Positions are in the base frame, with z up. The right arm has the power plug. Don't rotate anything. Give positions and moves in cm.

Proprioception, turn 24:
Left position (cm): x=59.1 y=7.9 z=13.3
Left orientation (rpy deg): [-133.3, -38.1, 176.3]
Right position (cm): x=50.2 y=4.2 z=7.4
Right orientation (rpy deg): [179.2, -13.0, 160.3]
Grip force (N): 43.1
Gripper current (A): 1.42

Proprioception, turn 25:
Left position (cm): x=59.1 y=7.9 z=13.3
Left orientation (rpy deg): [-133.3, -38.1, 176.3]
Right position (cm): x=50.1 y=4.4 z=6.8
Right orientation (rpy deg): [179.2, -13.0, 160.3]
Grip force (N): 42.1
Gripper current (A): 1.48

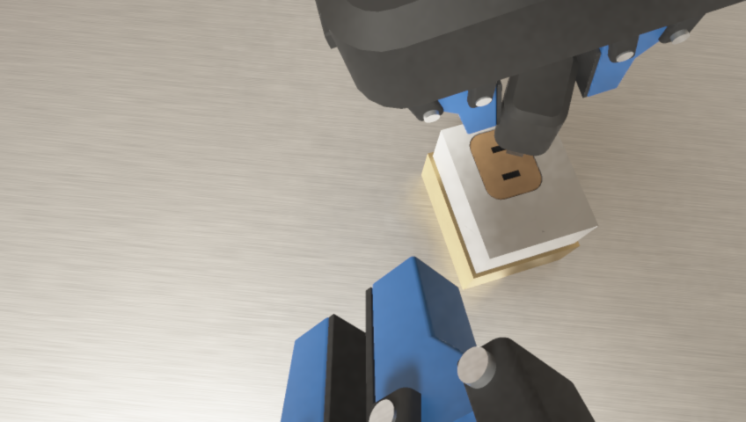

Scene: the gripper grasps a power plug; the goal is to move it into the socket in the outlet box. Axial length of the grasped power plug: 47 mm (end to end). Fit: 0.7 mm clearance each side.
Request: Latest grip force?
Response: 42.1 N
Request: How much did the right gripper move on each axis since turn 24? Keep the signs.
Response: x=-0.1 y=0.2 z=-0.6
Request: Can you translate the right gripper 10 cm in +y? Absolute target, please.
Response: x=50.1 y=14.4 z=6.8
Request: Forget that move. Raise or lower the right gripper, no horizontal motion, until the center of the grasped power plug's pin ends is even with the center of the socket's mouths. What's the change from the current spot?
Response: x=0.0 y=0.0 z=-2.4
